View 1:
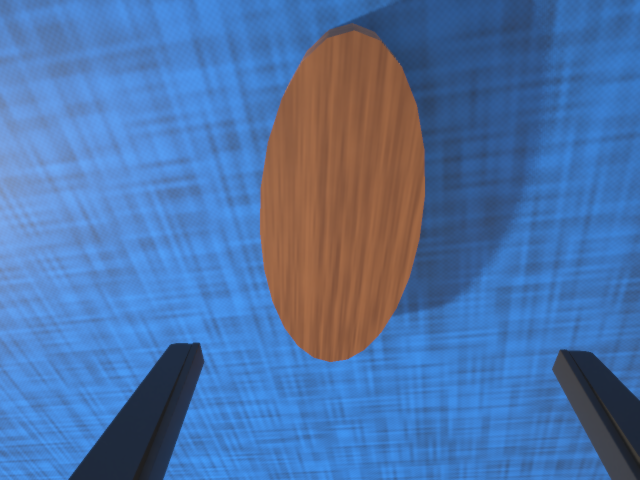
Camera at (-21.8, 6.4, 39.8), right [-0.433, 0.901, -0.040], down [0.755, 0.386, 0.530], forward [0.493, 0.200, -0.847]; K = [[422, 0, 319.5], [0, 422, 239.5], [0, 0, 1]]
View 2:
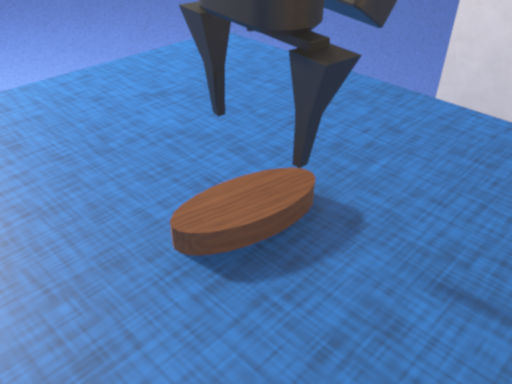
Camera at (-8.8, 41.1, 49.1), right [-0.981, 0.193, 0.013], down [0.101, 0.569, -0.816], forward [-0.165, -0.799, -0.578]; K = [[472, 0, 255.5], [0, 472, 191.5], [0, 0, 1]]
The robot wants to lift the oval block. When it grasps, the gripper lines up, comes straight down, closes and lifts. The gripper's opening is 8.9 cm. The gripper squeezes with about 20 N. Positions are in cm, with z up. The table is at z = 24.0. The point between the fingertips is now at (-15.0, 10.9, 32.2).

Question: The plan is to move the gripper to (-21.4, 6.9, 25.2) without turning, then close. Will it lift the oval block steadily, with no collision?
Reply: No

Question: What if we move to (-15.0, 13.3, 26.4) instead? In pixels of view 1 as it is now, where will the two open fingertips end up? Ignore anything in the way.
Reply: (303, 258) and (537, 260)

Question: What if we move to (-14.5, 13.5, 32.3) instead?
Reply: (286, 396) and (619, 404)

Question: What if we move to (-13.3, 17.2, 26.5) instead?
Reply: (372, 323) and (588, 327)

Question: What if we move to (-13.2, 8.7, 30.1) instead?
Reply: (138, 311) and (426, 316)

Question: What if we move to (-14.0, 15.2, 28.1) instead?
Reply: (336, 321) and (580, 325)
